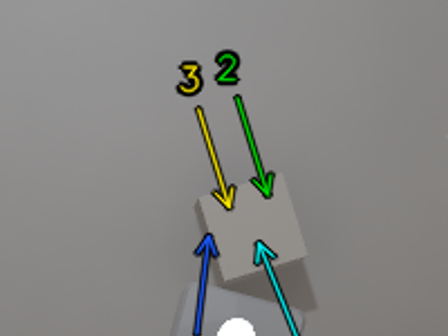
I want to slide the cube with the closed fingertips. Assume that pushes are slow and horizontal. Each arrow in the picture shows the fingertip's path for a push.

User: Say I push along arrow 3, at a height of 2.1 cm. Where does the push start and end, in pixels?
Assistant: From (198, 108) to (229, 207)

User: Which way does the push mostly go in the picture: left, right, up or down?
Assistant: down

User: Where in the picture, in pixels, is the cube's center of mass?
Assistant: (249, 231)

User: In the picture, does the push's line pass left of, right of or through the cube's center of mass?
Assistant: Left of it

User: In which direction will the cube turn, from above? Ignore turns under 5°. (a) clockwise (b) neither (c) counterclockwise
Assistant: c
